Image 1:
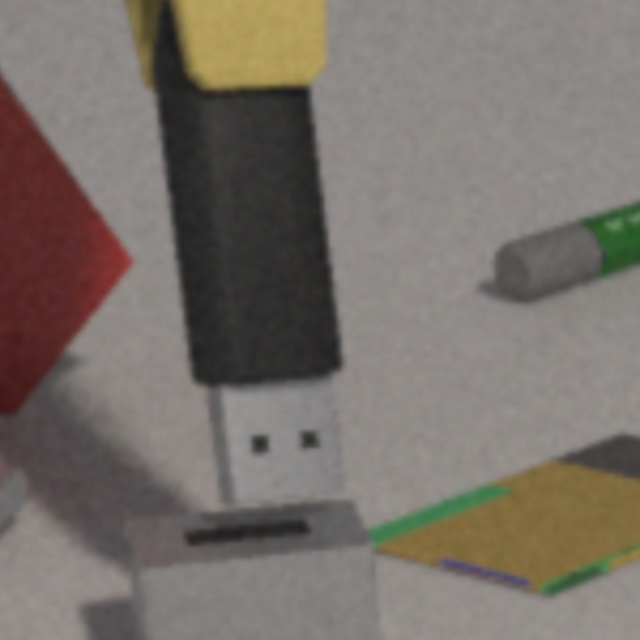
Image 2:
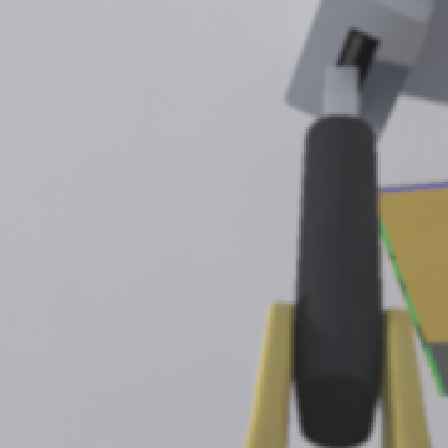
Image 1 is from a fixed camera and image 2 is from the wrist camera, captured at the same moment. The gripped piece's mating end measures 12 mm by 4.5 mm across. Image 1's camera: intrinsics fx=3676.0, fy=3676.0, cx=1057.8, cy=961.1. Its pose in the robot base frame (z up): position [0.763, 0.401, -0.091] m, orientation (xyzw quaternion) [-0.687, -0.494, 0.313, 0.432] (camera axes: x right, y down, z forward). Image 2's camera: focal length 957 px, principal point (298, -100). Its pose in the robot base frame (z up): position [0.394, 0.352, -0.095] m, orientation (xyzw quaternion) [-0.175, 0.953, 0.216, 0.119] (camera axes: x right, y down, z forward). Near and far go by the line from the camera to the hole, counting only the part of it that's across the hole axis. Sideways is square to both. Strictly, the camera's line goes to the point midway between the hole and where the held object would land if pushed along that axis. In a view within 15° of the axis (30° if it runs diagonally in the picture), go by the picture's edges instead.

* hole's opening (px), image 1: (247, 532)
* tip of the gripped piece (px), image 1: (283, 498)
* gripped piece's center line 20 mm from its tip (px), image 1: (259, 299)
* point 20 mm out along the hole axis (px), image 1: (227, 340)
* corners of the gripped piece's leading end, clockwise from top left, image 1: (219, 504), (330, 492), (347, 492), (235, 504)
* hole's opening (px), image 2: (352, 66)
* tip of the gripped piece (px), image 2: (340, 98)
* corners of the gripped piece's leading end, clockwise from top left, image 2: (326, 65), (357, 66), (353, 130), (323, 129)
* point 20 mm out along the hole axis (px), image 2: (314, 146)
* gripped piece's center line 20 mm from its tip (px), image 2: (339, 198)
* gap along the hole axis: 0.0031 m
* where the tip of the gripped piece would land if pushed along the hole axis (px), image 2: (345, 87)
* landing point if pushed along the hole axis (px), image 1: (286, 527)
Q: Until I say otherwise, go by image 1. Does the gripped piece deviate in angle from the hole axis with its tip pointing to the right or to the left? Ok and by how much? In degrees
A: 1.3 deg right
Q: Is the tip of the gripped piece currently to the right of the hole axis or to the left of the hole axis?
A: right
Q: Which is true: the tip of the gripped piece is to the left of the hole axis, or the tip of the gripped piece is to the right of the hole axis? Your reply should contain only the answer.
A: right
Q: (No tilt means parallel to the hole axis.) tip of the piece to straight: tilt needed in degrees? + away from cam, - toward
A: +15.6°
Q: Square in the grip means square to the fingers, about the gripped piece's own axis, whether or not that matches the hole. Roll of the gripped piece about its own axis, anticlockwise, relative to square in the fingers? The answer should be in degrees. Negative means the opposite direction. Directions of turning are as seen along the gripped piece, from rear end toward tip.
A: 0.0
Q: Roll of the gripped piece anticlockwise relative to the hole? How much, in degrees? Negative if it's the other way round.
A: 15.4
